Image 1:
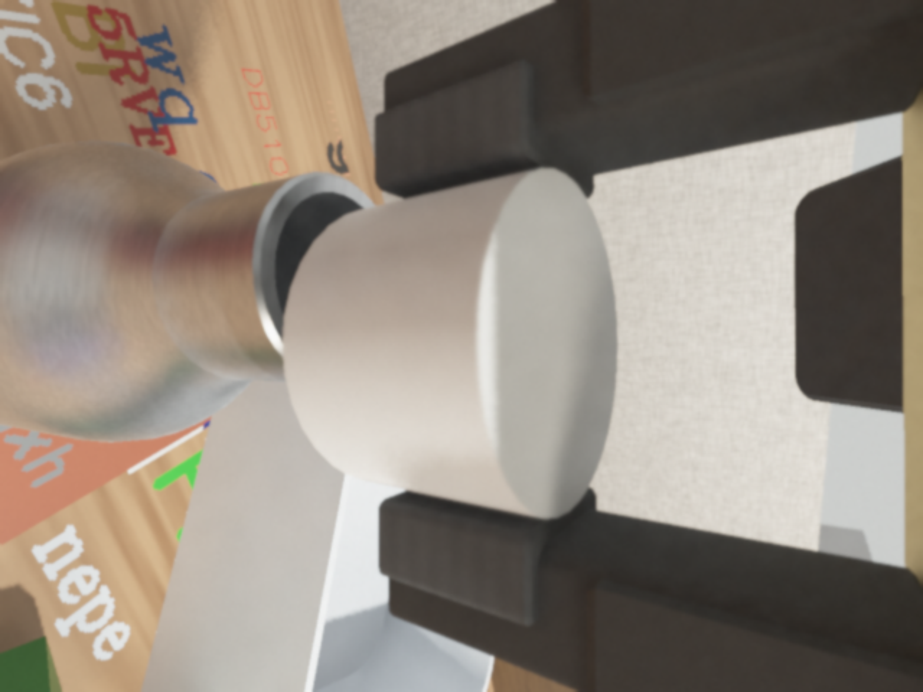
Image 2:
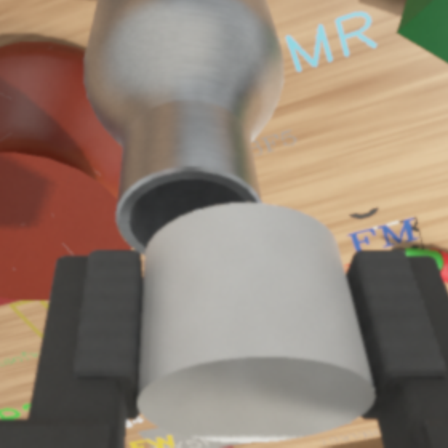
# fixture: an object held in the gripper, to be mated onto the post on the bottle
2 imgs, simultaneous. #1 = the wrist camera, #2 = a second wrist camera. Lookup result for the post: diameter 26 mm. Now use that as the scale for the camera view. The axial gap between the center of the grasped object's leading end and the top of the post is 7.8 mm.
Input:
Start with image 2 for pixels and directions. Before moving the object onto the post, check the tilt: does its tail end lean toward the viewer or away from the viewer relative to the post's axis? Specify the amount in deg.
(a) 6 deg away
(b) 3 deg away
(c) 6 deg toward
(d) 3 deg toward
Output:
a
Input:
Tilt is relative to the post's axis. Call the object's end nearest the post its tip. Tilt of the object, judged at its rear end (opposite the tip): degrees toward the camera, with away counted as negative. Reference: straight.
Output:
-6°
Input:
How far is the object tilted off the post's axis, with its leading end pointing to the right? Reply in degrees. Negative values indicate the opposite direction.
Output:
1
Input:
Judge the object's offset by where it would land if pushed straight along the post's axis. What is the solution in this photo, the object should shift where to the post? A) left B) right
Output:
A
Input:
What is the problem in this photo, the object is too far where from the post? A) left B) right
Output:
B
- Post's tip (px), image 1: [343, 280]
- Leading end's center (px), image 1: [396, 344]
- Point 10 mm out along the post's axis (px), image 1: [410, 275]
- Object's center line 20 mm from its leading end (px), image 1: [555, 343]
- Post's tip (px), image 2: [190, 221]
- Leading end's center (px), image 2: [240, 259]
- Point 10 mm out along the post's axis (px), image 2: [192, 272]
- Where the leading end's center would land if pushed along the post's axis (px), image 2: [235, 220]
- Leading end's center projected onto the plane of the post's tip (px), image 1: [344, 344]
